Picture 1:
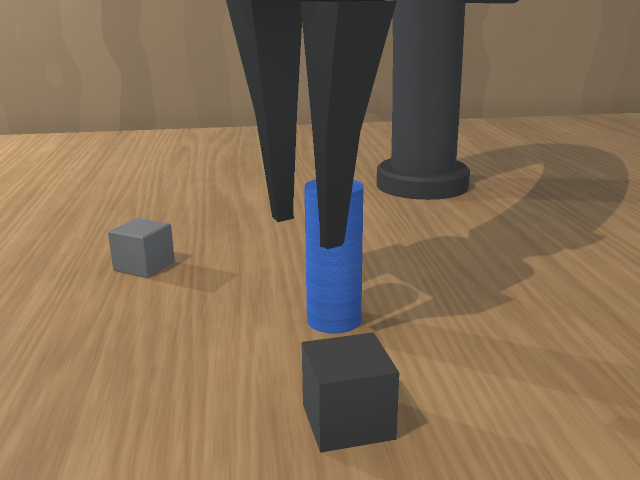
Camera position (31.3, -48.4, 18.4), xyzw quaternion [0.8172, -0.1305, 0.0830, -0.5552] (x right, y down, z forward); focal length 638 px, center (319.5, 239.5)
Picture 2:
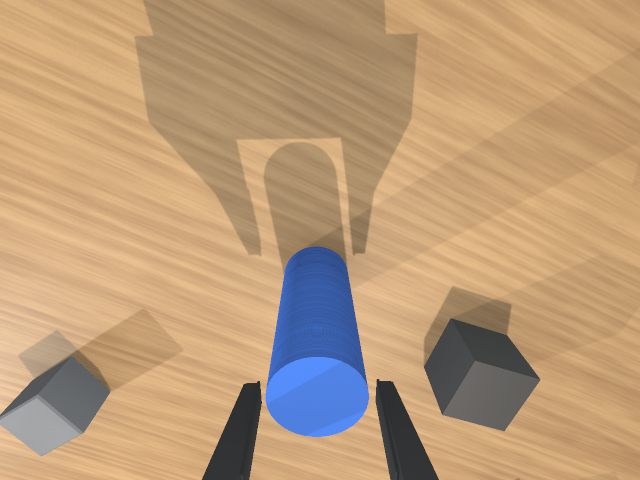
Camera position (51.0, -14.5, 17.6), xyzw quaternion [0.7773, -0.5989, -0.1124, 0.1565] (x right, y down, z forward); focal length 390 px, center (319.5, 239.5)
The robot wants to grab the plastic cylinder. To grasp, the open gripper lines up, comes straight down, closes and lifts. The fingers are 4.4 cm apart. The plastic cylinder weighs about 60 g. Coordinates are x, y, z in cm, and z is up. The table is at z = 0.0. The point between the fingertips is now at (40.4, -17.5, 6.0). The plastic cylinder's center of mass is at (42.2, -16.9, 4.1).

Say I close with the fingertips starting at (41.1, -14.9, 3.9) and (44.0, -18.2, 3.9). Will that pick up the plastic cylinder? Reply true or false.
true
